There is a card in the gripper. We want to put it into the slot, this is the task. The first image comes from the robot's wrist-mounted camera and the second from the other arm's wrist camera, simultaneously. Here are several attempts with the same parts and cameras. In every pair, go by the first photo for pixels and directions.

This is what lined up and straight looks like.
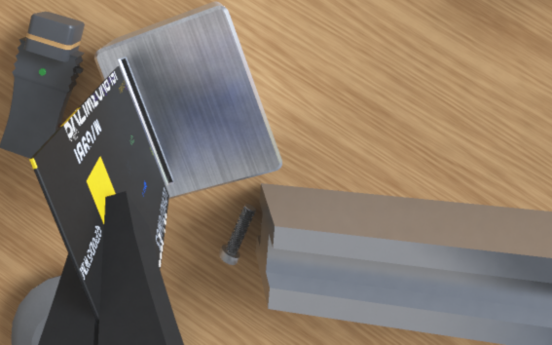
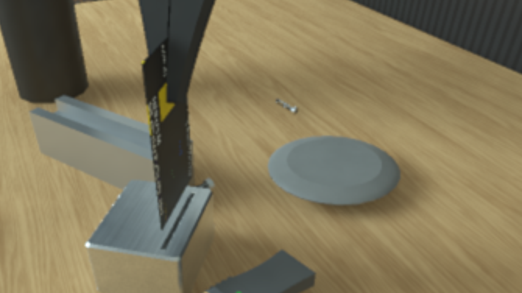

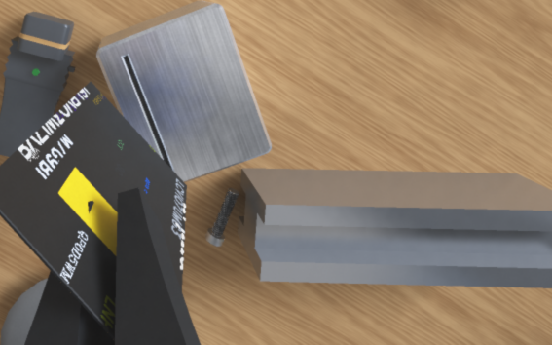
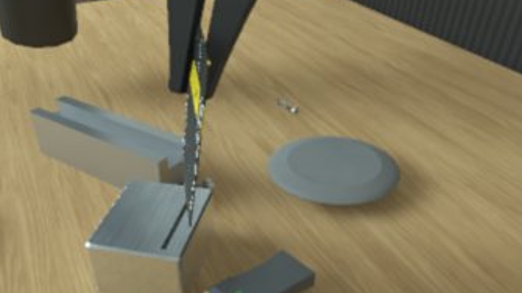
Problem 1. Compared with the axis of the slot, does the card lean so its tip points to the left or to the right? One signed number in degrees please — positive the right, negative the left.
+10
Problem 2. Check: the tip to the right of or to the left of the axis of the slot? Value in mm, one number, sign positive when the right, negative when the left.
-5.5
